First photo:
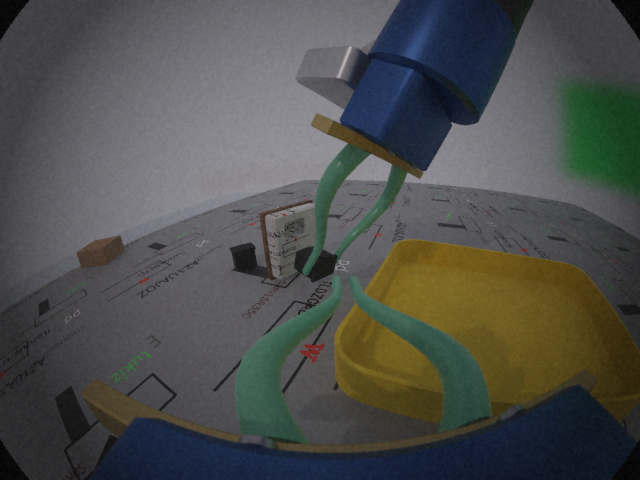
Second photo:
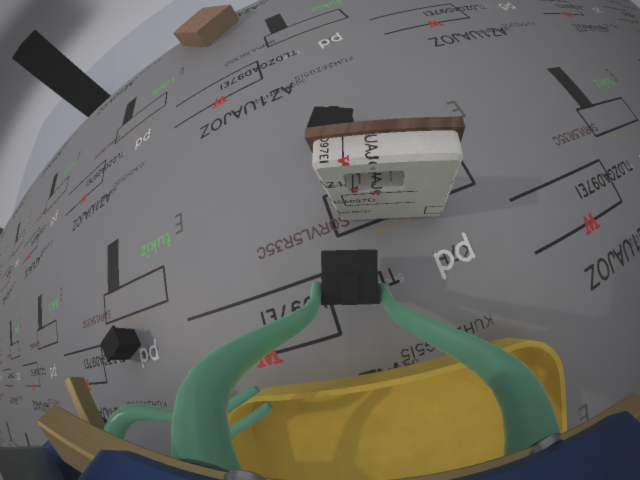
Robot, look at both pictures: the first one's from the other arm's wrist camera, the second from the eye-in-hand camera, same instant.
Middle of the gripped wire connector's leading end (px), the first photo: [305, 256]
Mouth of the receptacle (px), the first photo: [295, 229]
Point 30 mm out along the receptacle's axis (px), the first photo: [322, 236]
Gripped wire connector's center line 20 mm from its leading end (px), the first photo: [325, 268]
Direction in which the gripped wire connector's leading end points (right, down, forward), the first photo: [-0.73, -0.37, 0.57]
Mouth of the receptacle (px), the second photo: [374, 182]
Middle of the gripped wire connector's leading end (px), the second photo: [349, 251]
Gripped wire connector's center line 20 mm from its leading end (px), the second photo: [350, 302]
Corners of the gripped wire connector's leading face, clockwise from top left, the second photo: [320, 250], [377, 249], [374, 251], [324, 252]
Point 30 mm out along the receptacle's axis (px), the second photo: [377, 263]
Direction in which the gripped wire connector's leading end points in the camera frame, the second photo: [-0.01, -0.99, 0.11]
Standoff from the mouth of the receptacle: 22 mm
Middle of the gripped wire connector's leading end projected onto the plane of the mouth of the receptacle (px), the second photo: [349, 199]
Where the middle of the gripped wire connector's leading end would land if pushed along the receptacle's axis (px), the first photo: [285, 249]
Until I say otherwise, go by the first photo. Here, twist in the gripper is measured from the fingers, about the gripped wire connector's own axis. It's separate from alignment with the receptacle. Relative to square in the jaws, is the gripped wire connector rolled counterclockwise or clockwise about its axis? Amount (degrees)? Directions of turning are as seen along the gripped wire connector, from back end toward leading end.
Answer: Counterclockwise, 6.5°
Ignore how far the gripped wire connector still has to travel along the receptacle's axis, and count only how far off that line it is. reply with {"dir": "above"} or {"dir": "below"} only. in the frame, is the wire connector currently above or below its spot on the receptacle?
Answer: {"dir": "below"}
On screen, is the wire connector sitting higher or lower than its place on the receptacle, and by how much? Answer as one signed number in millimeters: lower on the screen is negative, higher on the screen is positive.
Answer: -18 mm
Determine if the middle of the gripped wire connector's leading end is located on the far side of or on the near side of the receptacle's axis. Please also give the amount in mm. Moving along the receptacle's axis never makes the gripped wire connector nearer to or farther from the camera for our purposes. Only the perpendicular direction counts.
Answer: Near side, 3 mm
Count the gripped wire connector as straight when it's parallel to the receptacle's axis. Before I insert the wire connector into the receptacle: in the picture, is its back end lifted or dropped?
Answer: Dropped
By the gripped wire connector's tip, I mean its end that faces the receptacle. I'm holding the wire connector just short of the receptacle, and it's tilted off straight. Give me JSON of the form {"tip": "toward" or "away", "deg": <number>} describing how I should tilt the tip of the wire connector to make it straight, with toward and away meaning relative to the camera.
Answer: {"tip": "away", "deg": 5.3}
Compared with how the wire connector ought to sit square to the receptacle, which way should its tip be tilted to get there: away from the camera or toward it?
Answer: Away from the camera
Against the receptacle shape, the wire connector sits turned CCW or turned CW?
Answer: CW
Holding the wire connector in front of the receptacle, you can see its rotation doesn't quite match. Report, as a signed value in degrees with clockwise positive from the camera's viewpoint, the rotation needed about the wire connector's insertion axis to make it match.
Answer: -7.3 degrees
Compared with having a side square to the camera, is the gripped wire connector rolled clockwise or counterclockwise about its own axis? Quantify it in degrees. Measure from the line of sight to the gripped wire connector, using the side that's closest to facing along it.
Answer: Counterclockwise, 33.8°
